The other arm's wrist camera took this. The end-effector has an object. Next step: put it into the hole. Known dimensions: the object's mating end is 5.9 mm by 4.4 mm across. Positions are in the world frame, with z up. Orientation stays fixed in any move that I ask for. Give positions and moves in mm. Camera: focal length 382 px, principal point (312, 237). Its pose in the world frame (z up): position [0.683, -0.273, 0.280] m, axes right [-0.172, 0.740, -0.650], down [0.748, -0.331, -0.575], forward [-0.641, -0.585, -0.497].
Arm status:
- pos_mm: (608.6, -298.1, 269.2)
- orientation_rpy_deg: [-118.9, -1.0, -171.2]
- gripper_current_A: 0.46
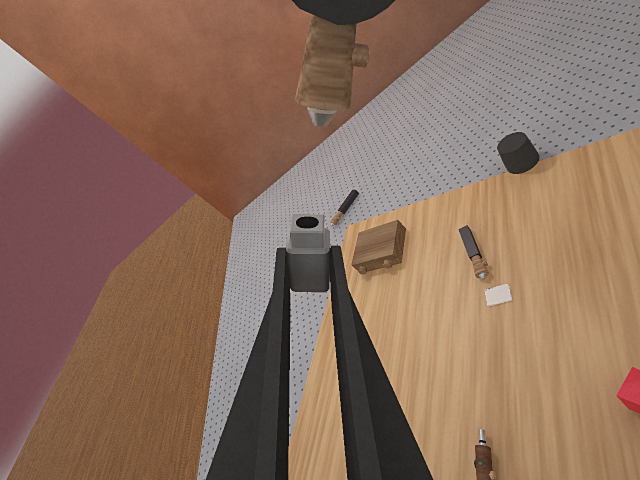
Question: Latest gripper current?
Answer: 0.46 A
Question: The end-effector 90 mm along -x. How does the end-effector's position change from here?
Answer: (-90.0, 0.0, 0.0)
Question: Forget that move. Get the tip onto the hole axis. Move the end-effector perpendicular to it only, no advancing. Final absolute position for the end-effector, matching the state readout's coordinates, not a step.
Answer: (608.2, -301.2, 271.6)
